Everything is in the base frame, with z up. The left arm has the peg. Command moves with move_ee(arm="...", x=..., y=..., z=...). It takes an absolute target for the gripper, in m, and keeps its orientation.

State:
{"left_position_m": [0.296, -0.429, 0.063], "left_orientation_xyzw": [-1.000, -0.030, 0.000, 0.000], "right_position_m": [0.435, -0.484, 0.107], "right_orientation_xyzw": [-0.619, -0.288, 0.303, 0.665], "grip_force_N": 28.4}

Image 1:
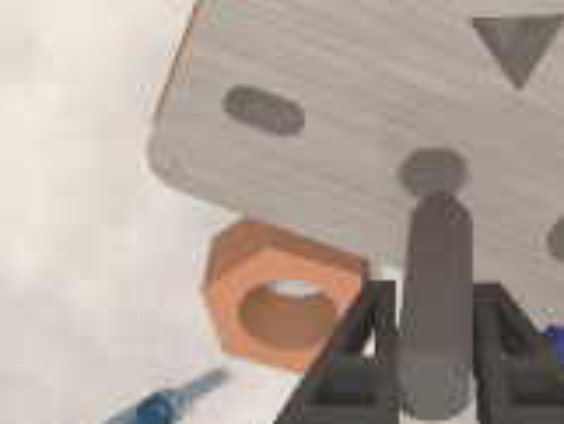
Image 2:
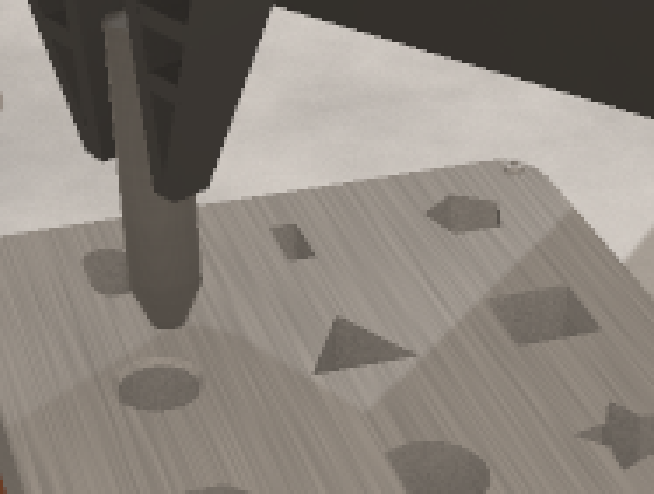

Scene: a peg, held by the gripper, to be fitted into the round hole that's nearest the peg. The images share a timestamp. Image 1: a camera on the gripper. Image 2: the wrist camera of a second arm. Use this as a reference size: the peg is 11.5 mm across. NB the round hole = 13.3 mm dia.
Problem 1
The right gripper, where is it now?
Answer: [0.435, -0.484, 0.107]
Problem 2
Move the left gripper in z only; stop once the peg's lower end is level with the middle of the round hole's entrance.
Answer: move_ee(arm="left", x=0.296, y=-0.429, z=0.052)
